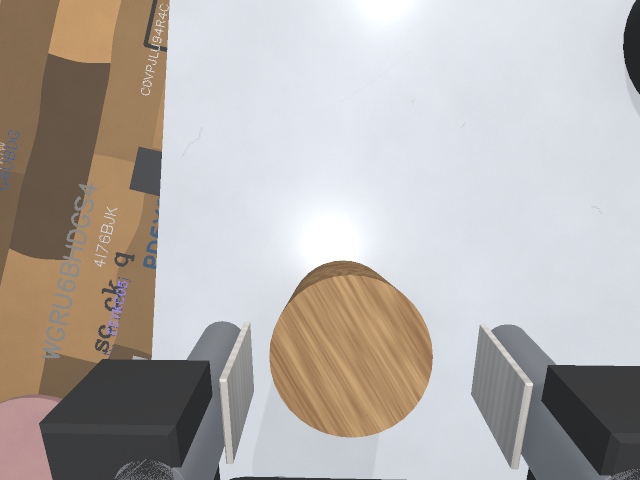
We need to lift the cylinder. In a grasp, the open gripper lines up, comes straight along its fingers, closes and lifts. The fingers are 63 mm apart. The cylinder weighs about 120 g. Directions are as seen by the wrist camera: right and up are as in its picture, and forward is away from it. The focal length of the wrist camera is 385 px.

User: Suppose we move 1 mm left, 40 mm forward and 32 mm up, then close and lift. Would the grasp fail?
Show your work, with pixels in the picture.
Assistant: Open fingertips: (268, 244) and (431, 245)
Their height above the table: 61 mm
Way in: clear.
The fingers overlap it by 17 mm from their tips.
They meet a corner or a slope.
That's too steep for friction to hold.
Answer: Yes.

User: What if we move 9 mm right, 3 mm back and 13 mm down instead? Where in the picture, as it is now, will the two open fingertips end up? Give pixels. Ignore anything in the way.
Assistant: (281, 405) and (510, 409)

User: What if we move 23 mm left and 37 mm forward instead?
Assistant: (208, 327) and (374, 329)

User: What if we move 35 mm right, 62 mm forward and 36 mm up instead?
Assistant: (355, 233) and (497, 234)

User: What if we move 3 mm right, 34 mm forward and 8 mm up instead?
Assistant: (276, 308) and (446, 309)

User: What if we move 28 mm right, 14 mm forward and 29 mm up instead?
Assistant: (347, 252) and (544, 253)

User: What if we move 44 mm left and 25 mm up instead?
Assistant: (99, 268) and (319, 269)

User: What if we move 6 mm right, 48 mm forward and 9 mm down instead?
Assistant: (288, 344) and (443, 346)

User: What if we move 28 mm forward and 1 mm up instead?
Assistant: (266, 330) and (442, 332)
